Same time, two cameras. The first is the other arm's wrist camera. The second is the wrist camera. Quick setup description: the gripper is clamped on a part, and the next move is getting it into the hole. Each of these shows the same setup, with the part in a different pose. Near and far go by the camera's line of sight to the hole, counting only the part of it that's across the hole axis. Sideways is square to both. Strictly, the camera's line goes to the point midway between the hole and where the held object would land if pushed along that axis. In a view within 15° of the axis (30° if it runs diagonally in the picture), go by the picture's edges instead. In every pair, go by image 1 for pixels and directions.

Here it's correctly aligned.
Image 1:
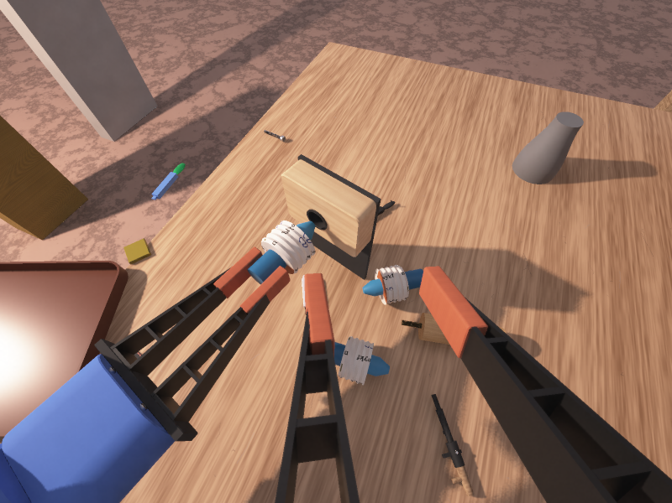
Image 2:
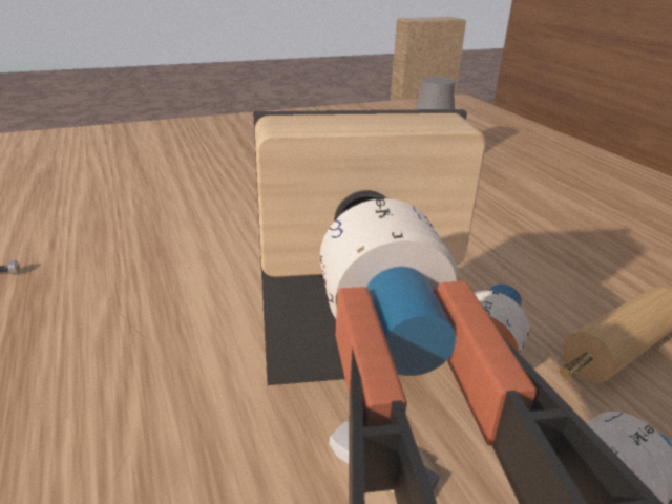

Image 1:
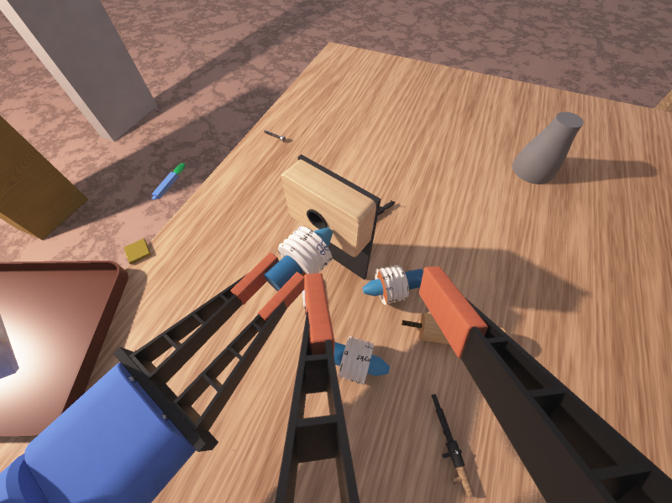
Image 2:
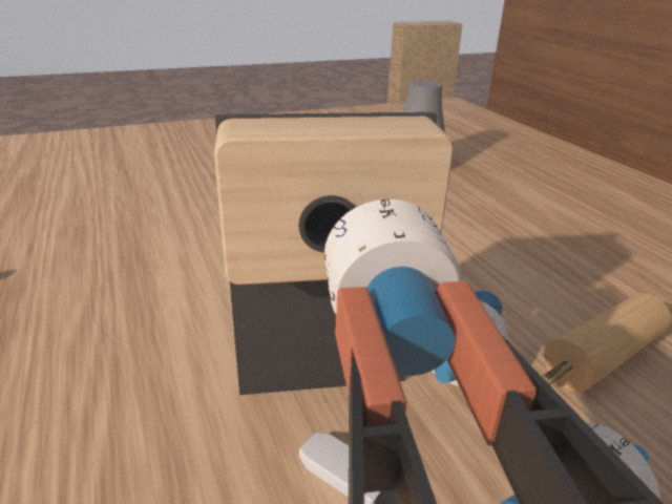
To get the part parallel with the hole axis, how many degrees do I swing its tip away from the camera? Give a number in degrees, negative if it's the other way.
1
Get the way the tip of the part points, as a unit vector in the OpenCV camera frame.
[0.65, -0.65, 0.39]

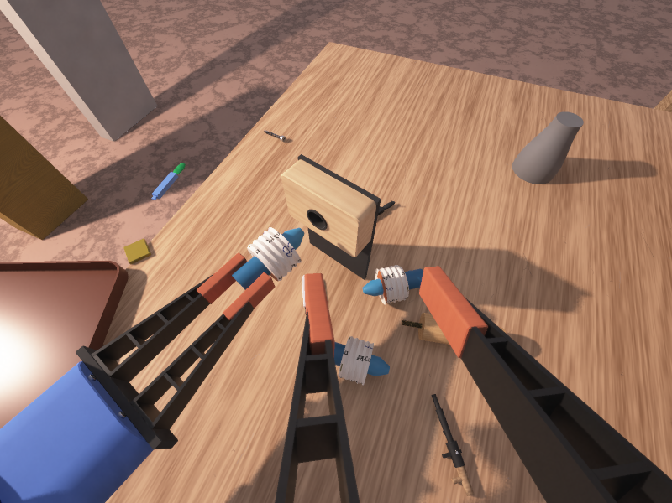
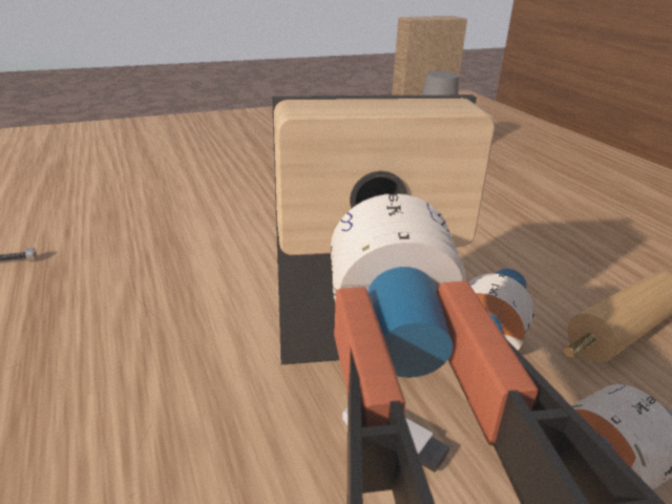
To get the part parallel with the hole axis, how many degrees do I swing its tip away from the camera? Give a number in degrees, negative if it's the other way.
7
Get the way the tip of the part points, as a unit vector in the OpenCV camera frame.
[0.69, -0.66, 0.30]
